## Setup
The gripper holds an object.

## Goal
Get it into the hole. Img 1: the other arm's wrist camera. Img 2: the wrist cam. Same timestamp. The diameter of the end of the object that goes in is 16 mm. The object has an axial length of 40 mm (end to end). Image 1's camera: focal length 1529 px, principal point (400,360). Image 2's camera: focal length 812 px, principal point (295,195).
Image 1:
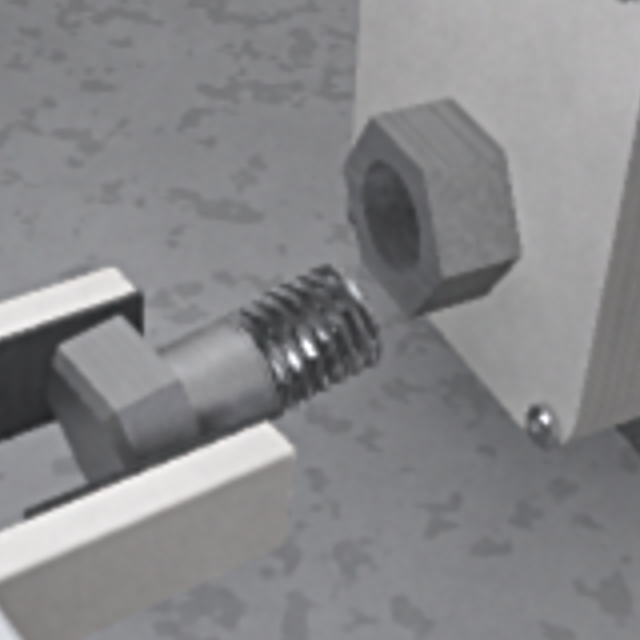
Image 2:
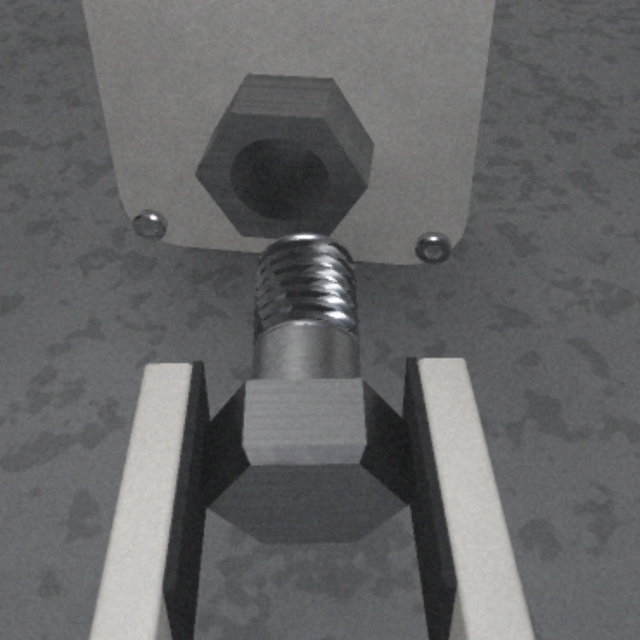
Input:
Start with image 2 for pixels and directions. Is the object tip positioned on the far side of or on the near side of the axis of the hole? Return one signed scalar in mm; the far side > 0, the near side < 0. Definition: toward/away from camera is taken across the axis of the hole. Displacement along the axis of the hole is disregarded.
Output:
+8.5
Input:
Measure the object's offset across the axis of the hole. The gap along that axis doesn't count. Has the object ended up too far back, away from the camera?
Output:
Yes
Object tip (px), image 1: (350,313)
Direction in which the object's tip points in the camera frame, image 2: [0.00, -0.69, 0.72]
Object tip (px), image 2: (305,263)
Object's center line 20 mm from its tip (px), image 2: (306,368)
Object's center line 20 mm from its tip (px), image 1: (228,379)
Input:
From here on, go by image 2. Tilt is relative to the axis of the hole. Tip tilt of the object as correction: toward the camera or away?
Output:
As correction, the tip should be tilted 5° away from the camera.
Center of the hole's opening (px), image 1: (390,219)
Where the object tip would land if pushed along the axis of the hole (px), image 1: (404,297)
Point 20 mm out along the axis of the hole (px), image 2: (256,261)
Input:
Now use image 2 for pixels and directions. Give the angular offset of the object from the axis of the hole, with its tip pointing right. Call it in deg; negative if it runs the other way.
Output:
-10
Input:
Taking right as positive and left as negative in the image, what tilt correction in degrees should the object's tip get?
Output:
10°
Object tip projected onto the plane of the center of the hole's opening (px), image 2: (312,230)
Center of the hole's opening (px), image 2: (279,180)
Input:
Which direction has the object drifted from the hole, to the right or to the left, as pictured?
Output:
It has drifted to the right.
